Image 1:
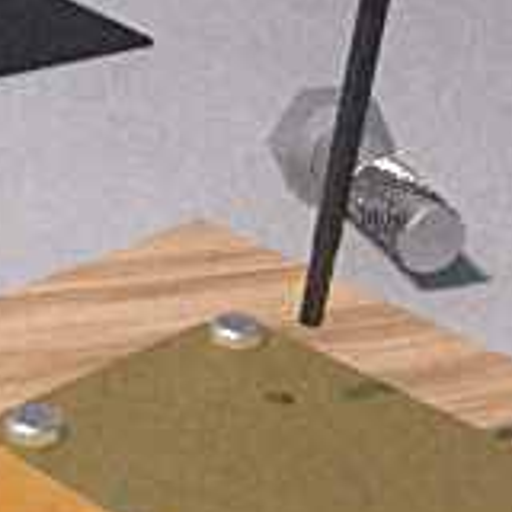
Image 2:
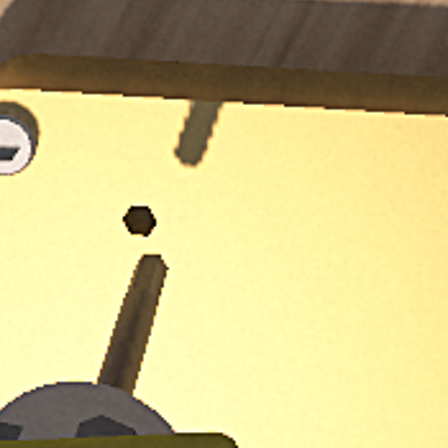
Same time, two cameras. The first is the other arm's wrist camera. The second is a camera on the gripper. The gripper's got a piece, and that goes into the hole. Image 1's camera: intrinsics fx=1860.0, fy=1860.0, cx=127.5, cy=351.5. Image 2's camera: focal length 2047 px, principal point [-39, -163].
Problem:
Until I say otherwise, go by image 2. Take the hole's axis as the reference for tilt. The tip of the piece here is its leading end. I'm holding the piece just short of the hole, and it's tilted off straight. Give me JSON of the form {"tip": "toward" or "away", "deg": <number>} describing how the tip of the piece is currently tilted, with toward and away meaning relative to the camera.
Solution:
{"tip": "away", "deg": 4}
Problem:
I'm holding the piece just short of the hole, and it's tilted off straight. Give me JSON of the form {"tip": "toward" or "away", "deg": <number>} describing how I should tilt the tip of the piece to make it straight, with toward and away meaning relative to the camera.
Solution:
{"tip": "toward", "deg": 4}
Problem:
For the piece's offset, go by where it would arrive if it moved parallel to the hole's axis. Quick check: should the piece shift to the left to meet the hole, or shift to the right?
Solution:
It should shift to the left.
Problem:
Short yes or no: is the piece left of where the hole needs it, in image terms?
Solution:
No
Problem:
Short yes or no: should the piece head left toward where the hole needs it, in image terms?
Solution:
Yes
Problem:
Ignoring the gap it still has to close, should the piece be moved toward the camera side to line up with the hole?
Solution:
No
